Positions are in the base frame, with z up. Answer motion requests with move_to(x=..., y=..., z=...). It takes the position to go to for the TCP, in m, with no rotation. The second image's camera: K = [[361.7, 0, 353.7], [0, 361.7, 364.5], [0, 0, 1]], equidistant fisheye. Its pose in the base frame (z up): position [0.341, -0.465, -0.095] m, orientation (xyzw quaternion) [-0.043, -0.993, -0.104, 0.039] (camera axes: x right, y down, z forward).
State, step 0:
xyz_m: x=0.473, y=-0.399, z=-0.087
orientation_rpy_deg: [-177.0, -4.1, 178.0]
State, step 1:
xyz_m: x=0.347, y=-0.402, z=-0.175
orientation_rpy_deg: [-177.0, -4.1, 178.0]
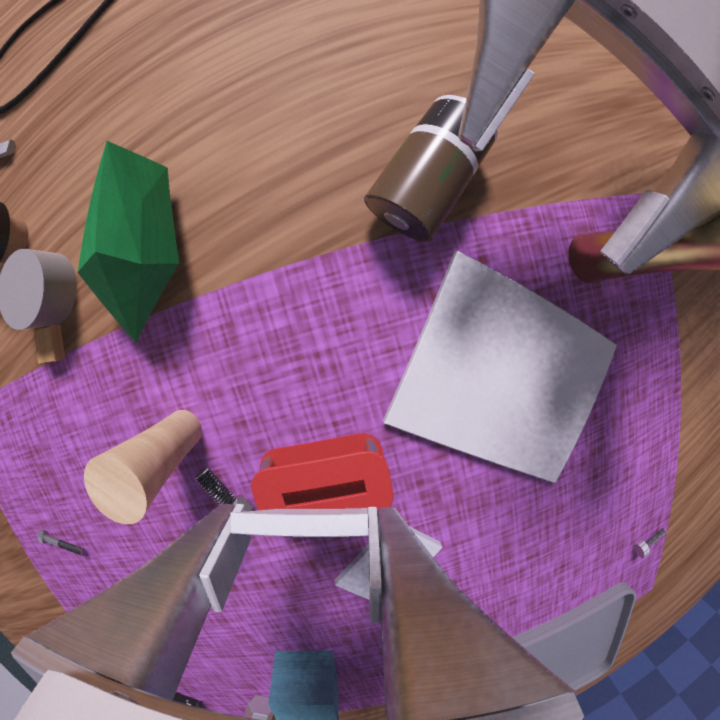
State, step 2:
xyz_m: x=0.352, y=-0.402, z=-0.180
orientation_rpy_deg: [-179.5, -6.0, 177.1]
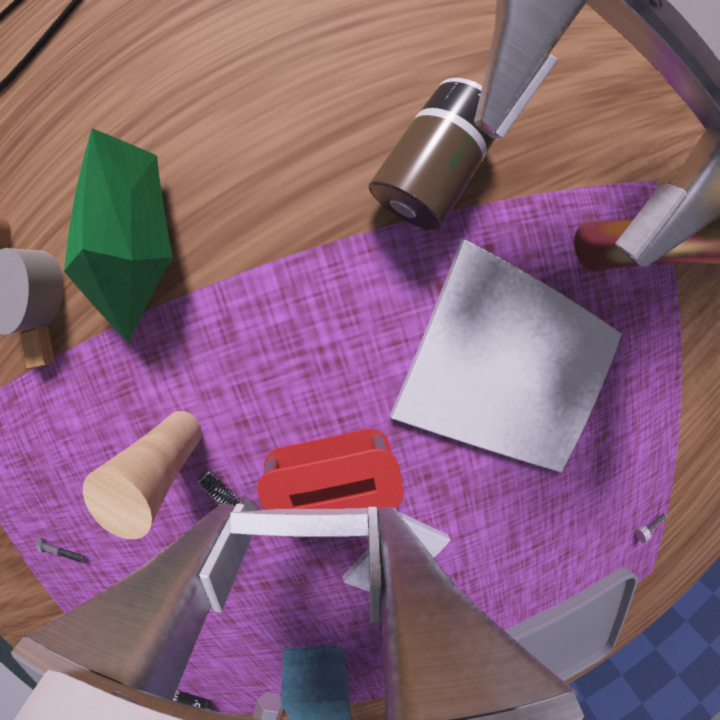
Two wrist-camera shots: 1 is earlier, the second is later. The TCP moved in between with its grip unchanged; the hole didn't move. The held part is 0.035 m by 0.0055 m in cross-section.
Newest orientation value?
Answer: [-179.5, -6.0, 177.1]
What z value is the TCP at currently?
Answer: -0.180 m
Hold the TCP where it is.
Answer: move_to(x=0.352, y=-0.402, z=-0.180)
